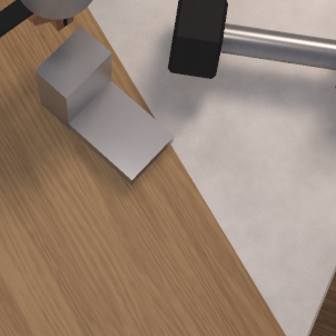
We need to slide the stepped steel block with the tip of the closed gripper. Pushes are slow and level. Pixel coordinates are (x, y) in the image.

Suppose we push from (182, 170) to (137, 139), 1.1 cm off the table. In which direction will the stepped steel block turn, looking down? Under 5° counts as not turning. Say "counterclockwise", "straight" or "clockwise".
straight

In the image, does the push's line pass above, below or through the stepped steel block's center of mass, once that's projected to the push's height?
Through it

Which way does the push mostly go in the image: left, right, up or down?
left
